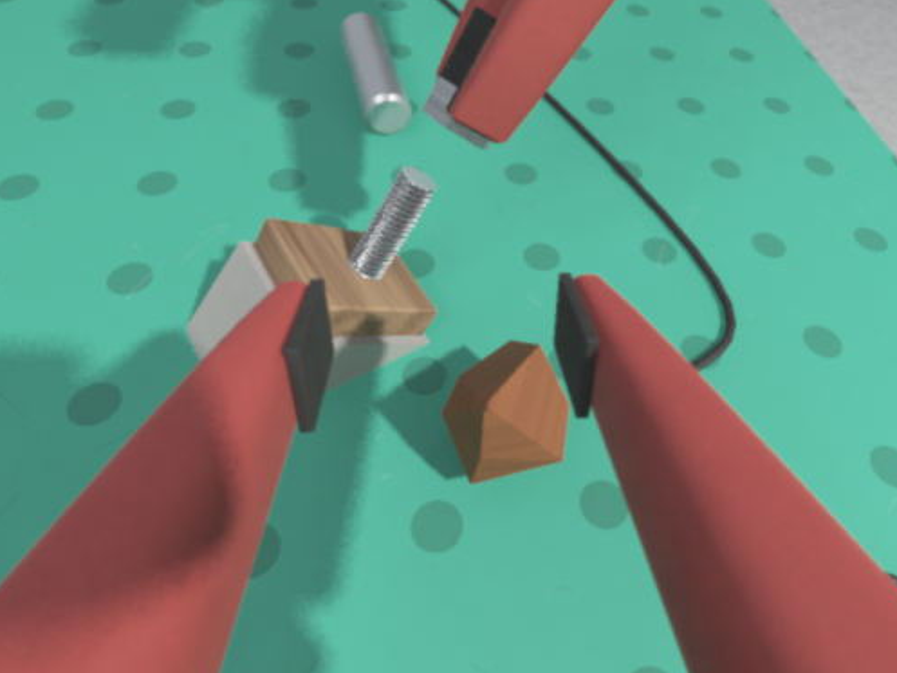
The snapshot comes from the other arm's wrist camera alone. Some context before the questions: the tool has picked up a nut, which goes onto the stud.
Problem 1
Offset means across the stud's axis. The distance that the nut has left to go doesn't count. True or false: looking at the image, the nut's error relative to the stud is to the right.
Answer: True

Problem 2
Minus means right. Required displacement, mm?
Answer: 1.8 mm

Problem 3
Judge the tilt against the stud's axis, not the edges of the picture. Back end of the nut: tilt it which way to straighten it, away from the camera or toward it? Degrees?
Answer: Toward the camera, 9°

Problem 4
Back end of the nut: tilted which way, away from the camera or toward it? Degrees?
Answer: Away from the camera, 9°
